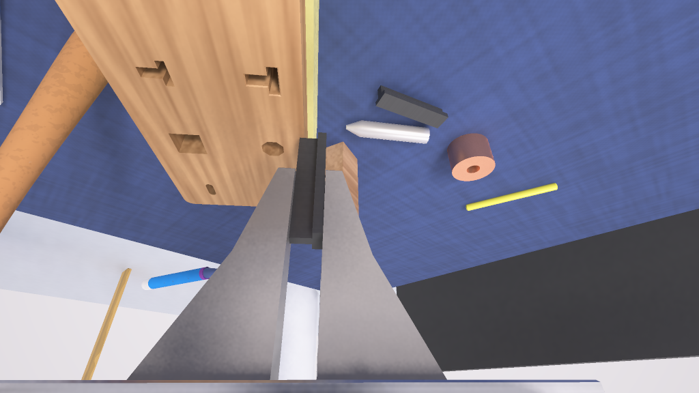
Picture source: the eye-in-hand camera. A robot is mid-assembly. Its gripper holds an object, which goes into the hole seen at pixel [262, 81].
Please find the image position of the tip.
(313, 141)
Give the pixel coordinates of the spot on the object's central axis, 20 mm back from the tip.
(309, 185)
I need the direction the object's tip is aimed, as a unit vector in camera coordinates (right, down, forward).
[-0.02, -0.80, 0.60]
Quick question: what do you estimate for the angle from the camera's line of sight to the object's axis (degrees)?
44
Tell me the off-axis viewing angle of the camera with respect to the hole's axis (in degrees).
40
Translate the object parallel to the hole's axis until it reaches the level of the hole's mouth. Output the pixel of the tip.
(313, 137)
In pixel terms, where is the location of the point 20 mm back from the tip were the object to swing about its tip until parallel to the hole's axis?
(309, 188)
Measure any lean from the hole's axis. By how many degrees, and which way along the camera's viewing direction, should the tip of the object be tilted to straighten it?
5° toward the camera
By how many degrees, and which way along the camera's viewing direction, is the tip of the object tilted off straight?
5° away from the camera
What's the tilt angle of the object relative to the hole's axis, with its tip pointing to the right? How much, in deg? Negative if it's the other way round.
0
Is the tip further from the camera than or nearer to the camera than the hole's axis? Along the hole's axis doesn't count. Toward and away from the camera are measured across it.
Further
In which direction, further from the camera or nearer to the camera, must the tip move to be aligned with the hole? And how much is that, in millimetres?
20.3 mm nearer
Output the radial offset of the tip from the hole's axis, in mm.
27.4
